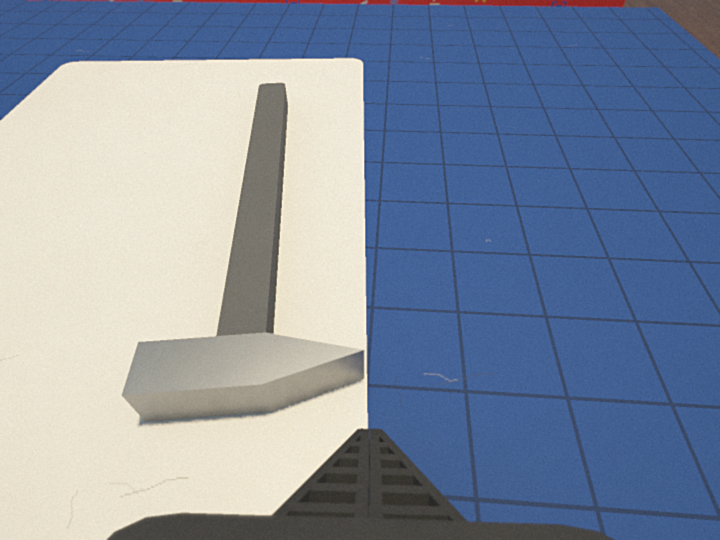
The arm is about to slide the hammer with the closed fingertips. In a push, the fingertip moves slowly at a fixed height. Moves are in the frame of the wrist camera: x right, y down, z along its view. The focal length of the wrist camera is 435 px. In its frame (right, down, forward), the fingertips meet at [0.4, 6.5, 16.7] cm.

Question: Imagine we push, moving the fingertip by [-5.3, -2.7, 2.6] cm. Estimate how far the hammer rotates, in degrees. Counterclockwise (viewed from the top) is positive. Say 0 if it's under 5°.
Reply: 0
